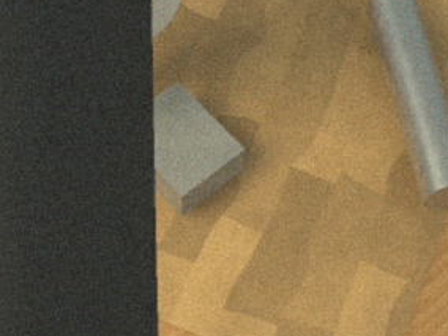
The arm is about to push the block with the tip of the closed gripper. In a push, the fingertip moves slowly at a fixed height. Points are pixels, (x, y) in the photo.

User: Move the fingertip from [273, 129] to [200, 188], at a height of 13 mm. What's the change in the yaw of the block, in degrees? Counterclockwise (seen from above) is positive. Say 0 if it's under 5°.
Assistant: -44
